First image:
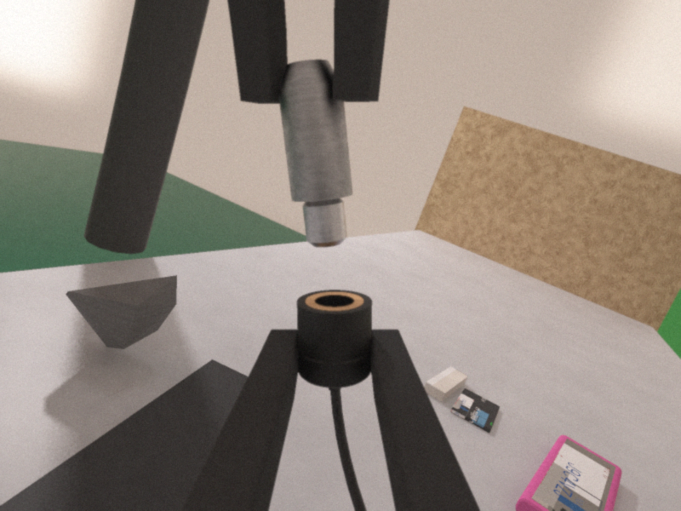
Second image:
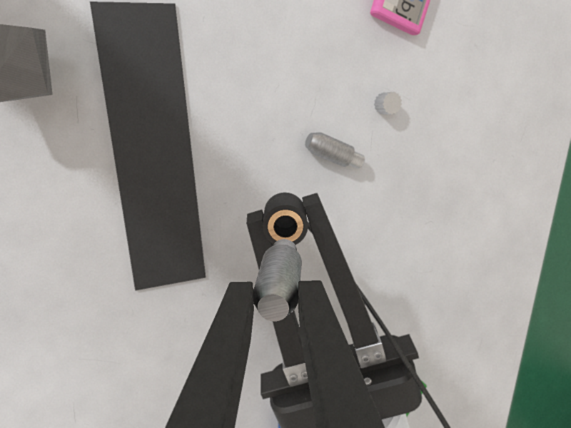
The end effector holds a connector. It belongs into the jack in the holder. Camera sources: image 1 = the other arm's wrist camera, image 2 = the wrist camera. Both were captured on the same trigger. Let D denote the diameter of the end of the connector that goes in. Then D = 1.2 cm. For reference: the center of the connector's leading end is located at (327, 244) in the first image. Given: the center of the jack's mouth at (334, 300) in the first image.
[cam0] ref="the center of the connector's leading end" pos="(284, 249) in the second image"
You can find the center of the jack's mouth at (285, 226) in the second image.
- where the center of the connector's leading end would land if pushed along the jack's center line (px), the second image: (284, 234)
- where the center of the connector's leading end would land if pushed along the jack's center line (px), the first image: (327, 304)

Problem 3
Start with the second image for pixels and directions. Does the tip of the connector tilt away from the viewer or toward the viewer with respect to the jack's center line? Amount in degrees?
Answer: 1° toward

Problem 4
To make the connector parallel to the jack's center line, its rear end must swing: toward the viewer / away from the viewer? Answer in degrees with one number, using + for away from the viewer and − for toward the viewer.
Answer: -1
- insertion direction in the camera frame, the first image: [0.00, 0.97, 0.23]
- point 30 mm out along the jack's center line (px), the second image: (286, 250)

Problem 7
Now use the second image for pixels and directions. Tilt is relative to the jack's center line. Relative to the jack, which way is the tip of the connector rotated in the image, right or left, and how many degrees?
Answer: Right, 6 degrees

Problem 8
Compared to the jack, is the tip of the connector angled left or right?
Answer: Right.

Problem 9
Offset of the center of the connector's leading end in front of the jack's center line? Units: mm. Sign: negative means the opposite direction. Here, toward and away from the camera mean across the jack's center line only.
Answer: -4.3

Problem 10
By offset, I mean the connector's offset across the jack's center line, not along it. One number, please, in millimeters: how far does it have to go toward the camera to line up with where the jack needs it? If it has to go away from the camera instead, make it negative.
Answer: +4.3 mm
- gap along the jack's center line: 18.8 mm
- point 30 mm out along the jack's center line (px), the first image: (334, 204)
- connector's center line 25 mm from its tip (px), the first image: (318, 158)

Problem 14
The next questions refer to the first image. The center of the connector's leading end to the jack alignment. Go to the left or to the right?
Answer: right
